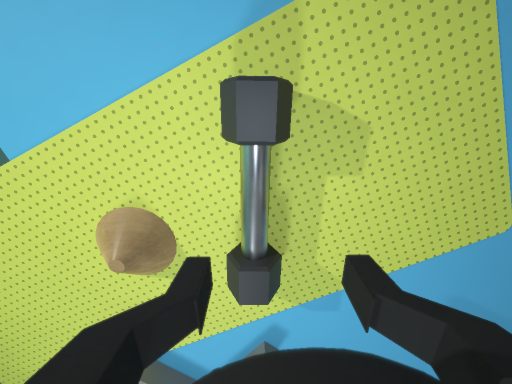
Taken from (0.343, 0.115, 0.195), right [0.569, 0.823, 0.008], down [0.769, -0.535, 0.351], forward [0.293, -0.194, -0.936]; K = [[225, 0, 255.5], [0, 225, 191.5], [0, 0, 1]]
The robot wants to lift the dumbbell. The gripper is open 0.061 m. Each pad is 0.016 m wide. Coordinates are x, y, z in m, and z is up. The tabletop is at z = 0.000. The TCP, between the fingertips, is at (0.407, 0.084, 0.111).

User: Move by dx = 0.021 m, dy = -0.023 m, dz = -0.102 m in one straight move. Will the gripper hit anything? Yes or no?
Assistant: No

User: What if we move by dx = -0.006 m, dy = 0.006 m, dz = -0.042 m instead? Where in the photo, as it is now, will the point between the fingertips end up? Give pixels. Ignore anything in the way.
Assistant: (273, 214)

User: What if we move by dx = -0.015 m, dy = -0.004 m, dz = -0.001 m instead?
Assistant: (253, 250)

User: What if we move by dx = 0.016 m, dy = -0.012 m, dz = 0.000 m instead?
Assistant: (274, 302)

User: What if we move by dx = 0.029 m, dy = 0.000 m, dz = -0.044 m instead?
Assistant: (294, 254)

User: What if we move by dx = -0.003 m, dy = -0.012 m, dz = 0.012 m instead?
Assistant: (251, 297)

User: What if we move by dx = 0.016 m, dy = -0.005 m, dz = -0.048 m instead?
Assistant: (277, 241)

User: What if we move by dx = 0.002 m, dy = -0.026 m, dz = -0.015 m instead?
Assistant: (236, 275)

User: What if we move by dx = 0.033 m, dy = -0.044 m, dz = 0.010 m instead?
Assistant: (241, 368)
